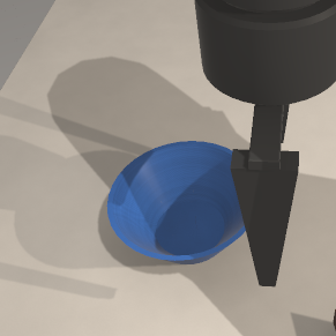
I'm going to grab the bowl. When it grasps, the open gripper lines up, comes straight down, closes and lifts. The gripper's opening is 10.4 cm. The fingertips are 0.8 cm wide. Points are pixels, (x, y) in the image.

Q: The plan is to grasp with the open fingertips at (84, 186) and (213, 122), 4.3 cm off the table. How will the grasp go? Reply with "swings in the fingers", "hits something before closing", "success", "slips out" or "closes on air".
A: closes on air
